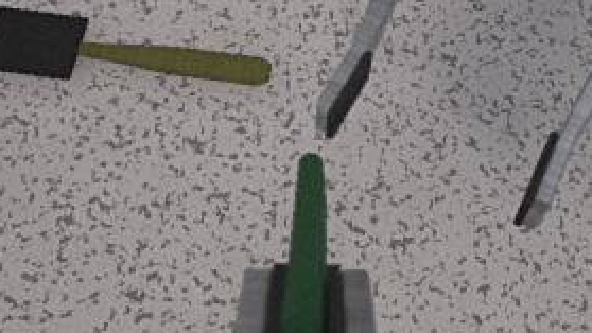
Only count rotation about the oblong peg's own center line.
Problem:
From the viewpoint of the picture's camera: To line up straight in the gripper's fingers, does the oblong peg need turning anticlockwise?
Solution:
no

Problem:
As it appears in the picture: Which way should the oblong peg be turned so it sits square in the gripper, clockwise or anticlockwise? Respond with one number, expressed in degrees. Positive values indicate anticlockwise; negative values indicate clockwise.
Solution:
-7

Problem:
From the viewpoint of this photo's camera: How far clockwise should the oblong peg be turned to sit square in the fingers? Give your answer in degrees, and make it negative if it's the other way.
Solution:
7

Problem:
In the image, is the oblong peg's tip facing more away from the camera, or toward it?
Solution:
away
